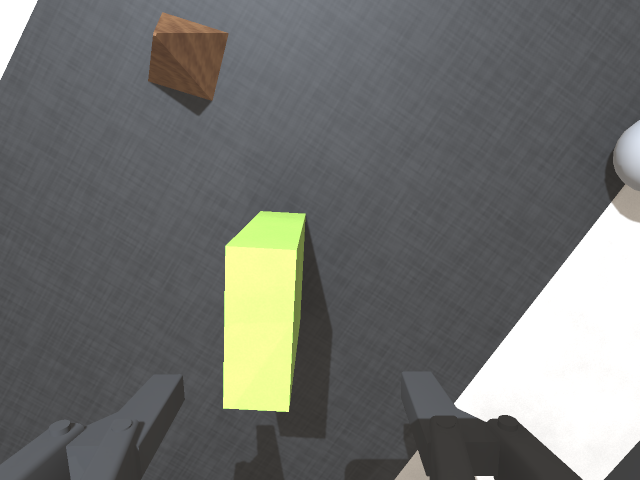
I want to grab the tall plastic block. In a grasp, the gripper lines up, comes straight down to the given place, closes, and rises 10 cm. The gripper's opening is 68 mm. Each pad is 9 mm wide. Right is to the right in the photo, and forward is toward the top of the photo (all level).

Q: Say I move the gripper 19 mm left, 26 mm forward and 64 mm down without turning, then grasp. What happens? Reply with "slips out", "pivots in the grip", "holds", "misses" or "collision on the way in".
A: holds

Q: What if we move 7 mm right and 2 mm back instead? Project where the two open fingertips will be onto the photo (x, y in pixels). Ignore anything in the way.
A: (205, 394) and (421, 392)

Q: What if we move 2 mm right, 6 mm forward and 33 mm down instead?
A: (214, 327) and (391, 325)

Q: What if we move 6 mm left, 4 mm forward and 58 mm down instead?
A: (210, 309) and (364, 307)

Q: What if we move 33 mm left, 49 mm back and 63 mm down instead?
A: (161, 410) and (303, 409)
